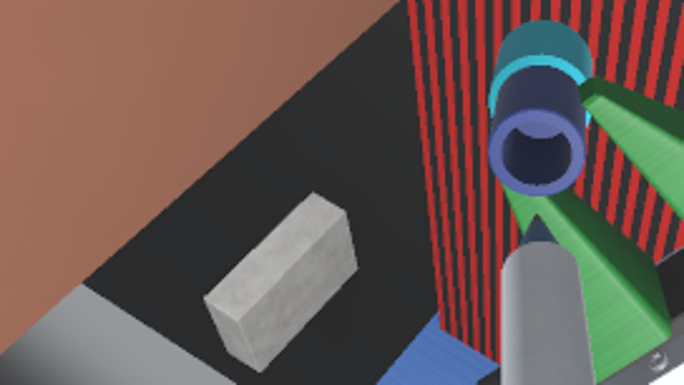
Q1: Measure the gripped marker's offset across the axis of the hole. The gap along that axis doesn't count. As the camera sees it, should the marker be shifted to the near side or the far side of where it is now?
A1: the near side
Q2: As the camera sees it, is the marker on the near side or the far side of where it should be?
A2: the far side
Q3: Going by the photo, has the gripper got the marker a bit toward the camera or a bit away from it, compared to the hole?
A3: A bit away from the camera, 1.8 mm.
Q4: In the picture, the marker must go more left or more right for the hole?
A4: More left
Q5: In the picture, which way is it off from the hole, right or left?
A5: right
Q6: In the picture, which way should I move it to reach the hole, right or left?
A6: left
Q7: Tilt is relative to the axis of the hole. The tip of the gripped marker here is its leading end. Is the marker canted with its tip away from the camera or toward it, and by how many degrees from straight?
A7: Tip away from the camera, 4°
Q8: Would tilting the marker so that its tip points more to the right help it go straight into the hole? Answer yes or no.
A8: yes
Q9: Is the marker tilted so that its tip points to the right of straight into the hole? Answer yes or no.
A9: no
